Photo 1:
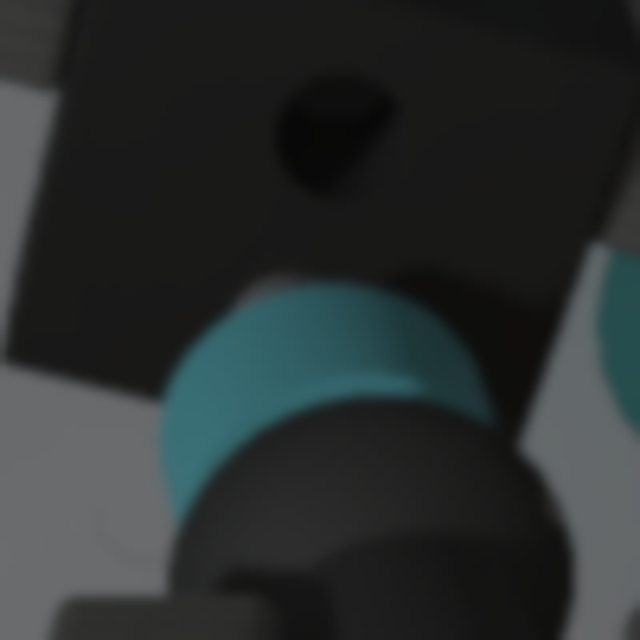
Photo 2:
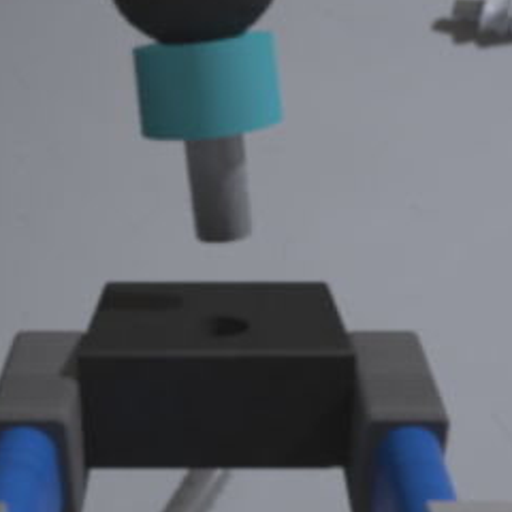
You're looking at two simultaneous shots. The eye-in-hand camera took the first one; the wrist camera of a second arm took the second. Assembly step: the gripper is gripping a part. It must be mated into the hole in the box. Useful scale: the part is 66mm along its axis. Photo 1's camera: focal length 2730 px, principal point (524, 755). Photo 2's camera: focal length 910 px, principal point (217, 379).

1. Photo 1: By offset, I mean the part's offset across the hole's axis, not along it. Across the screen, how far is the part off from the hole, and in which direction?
3.7 mm to the left
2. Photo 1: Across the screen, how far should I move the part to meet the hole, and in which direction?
3.7 mm to the right
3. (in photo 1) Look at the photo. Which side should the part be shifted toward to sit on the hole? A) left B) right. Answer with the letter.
B
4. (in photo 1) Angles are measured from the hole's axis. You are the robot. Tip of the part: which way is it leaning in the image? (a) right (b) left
b
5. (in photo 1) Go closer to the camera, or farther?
Closer.
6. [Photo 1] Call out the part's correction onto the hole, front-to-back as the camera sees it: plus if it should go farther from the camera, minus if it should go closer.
-8.3 mm
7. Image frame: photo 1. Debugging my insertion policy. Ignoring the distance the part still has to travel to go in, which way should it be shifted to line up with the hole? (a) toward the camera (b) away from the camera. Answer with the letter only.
a
